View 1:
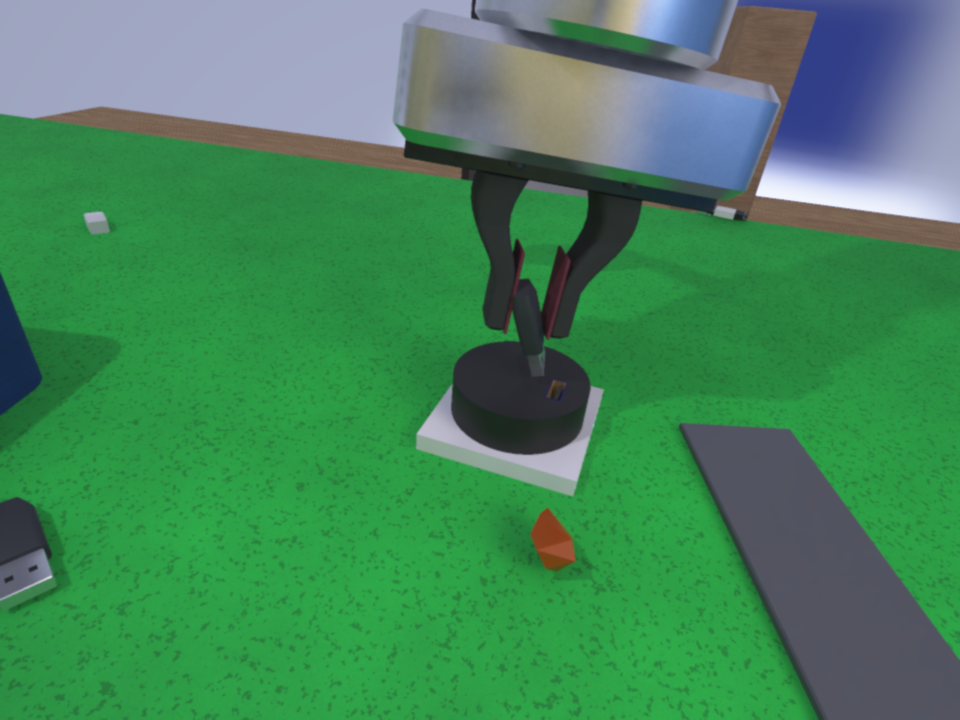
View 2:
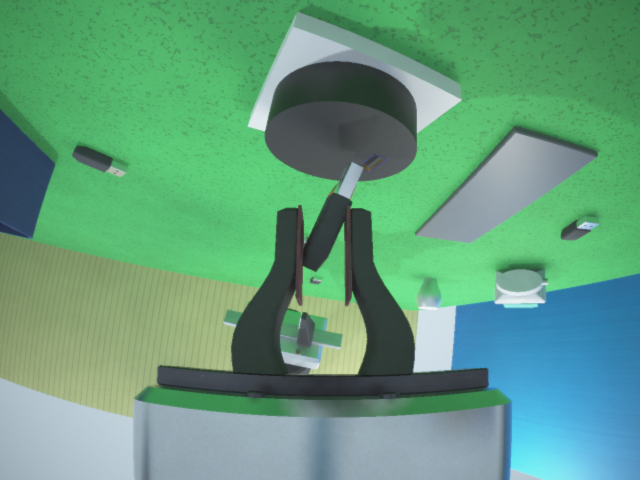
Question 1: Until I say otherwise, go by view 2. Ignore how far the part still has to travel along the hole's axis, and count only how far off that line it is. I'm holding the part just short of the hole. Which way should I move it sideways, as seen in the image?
Right.
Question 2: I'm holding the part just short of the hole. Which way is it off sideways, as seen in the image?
Left.
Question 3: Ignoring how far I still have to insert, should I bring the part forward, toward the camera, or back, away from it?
I should bring it back.
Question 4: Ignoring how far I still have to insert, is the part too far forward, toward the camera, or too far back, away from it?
It's too far forward.
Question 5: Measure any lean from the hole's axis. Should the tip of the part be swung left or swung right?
It should be swung left.
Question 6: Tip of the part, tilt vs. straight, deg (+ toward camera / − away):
11°
